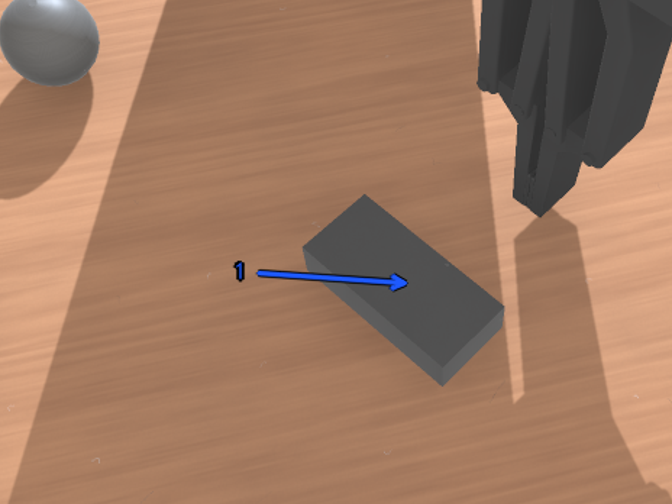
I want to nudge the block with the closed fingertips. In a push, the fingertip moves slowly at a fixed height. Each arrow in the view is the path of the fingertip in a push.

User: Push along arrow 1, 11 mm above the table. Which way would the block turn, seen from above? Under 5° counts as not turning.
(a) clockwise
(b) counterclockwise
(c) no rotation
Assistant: a
